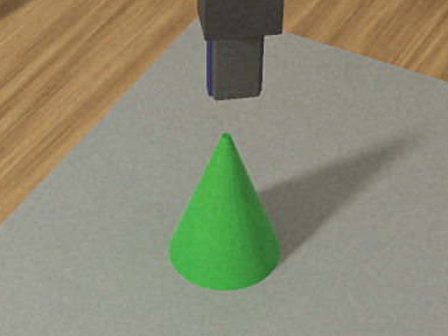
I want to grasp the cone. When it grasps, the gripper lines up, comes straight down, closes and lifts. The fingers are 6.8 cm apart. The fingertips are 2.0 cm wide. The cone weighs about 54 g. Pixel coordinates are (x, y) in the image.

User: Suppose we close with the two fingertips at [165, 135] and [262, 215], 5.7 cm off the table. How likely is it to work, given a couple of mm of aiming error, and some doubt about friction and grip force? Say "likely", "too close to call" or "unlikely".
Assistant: too close to call
